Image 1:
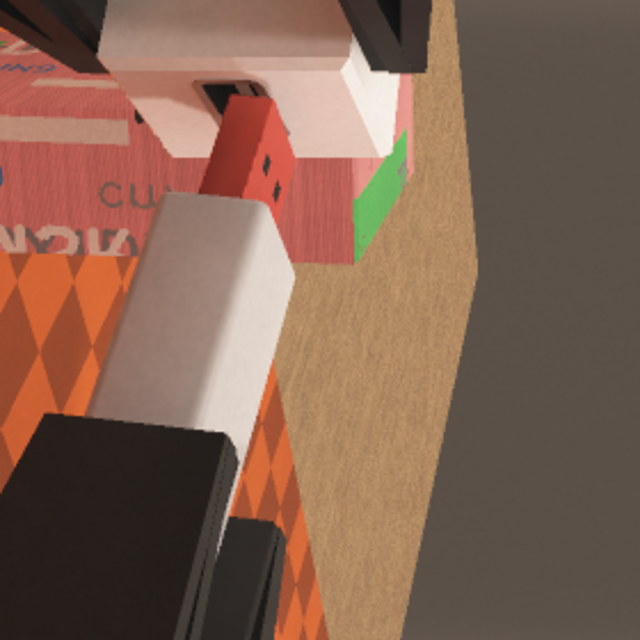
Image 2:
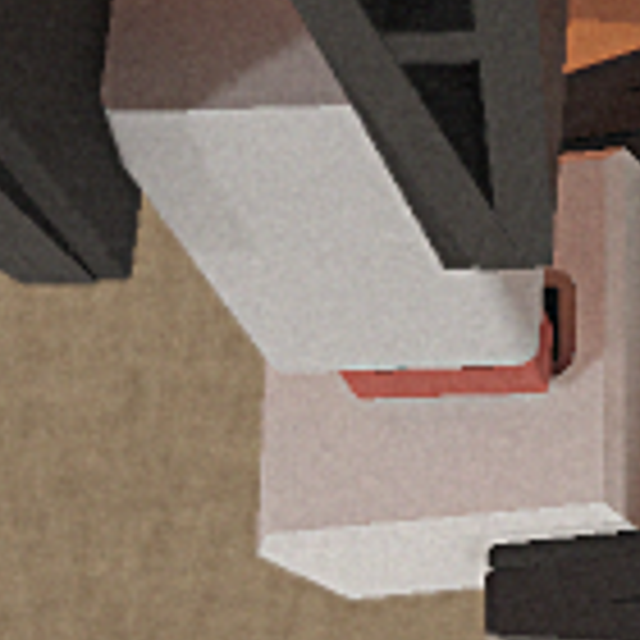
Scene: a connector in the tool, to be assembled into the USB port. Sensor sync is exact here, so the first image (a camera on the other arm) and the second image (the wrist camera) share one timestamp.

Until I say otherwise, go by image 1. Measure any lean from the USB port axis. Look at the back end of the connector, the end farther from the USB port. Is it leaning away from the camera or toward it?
Toward it
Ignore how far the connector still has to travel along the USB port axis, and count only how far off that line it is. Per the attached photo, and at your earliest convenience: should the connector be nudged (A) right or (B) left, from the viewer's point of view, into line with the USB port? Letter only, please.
B
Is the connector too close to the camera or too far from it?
Too close
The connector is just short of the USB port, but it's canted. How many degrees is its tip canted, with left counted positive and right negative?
-8.1°
